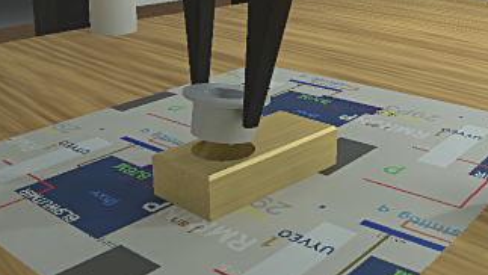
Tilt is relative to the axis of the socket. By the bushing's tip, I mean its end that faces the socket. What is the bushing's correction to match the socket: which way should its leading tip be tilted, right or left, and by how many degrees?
Right, 6 degrees

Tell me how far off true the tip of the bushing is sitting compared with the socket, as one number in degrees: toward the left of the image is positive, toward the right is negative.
6°

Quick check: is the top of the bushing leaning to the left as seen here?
No.

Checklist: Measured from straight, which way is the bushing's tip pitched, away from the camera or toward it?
The tip is pitched 3° toward the camera.
